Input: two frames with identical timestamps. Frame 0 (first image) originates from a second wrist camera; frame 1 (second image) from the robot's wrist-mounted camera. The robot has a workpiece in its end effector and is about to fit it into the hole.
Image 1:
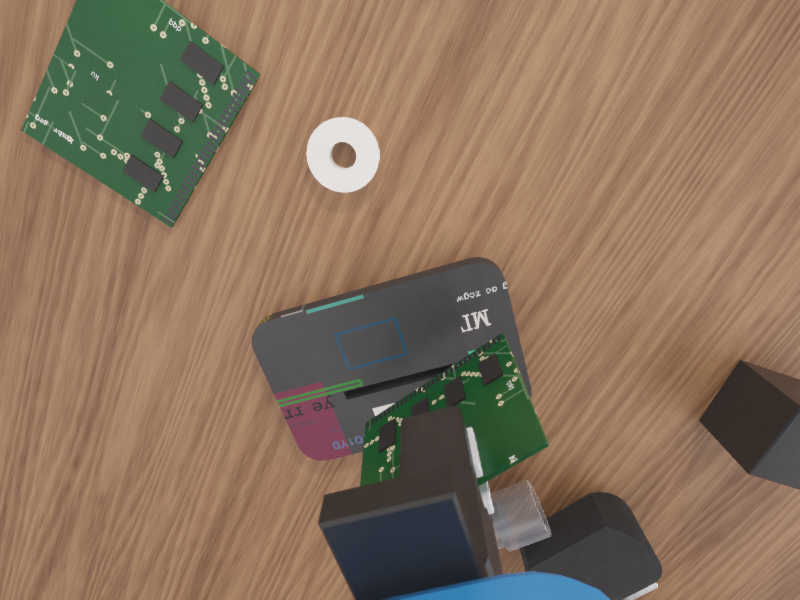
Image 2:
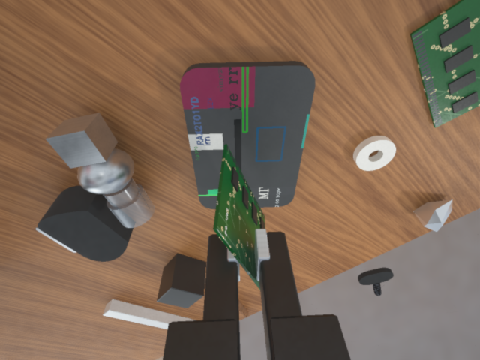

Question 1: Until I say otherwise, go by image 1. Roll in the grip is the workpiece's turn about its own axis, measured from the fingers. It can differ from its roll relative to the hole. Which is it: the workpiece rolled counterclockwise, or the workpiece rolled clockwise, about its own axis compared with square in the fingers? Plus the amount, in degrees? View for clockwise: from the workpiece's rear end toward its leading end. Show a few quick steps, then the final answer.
Across its leading end, its midline runs from [368, 422] to [501, 335]
Square in the fingers, that would run from [353, 400] to [513, 359]
So it's rolled about 22° counterclockwise
=> Counterclockwise, 22°
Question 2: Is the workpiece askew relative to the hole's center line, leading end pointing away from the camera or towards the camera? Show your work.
Leading end at [432, 380]
10 mm back along its center line: [434, 397]
If it were straight, that would be at [433, 396]
The difference has a component of 1.5 px away from the camera
At about 2.5 px/mm, that's 1.5 / 2.5 = 0.6 mm
Its rear end leans asin(0.6 / 10) = 3° that way, so its leading end points towards the camera
=> Towards
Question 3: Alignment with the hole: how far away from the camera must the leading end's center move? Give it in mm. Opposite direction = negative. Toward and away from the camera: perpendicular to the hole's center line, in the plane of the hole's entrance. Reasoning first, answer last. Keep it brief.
Image 1: leading end at [432, 380], hole at [422, 375]
Image 2: leading end at [246, 184], hole at [238, 166]
Let g be the gap along the axis, d the offset away from image 1's camera, and s the offset to the right in image 1
s ≈ 3.4 mm
In image 1 it looks 1.9 mm out along the axis: 0.51 g + 0.86 d - 0.01 s = 1.9
In image 2 it looks 11.4 mm out along the axis: 0.62 g - 0.18 d + 0.76 s = 11.4
Solving: g = 12.7 mm, d = -5.3 mm
=> 5.3
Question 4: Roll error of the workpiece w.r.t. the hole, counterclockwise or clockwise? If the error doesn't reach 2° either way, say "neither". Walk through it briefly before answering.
Across its leading end, its midline runs from [368, 422] to [501, 335]
Matched to the hole, that would run from [353, 400] to [513, 359]
So it's rolled about 22° counterclockwise
=> Counterclockwise
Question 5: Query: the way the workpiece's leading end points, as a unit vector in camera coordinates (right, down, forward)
[-0.02, -0.43, 0.90]
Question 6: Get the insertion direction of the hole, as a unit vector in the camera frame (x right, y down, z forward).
[0.00, -0.37, 0.93]
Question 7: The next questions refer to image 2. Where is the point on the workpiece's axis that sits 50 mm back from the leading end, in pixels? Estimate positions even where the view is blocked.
[246, 261]
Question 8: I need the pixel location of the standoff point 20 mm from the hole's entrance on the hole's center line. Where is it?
[239, 188]
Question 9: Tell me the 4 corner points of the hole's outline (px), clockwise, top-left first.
[234, 119], [241, 119], [241, 201], [236, 201]
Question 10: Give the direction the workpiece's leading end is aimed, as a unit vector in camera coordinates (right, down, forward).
[0.02, -0.66, 0.75]
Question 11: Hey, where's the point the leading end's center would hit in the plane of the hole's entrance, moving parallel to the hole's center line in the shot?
[245, 171]
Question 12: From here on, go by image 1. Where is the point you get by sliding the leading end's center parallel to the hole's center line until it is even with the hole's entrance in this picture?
[430, 363]
